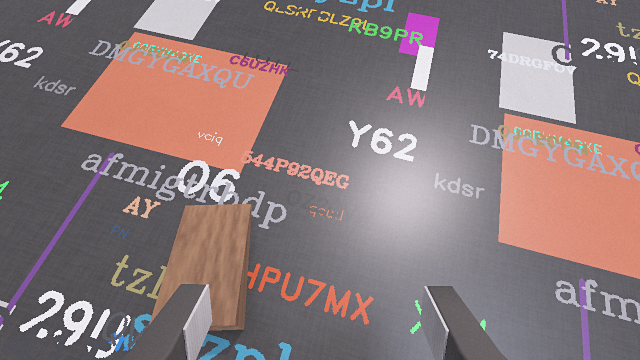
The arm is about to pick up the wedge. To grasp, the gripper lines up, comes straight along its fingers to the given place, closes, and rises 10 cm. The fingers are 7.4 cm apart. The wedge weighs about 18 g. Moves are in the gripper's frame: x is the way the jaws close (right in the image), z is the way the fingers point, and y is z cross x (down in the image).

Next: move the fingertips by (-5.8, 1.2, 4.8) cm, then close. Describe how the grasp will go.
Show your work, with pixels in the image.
Open fingertips: (122, 261) and (273, 263)
Their height above the table: 1.2 cm
Way in: clear.
The fingers overlap it by 1.6 cm from their tips.
Width at the pads: 3.6 cm
Once gripped, the pads press on it head-on.
Weight: about 18 g
Center of mass: (207, 276)
The pads can hold that.
Answer: It's held firmly, and lifts cleanly.

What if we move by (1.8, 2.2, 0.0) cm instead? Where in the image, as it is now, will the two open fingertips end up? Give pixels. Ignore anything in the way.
(264, 356) and (464, 357)

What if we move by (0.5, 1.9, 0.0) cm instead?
(227, 346) and (429, 347)
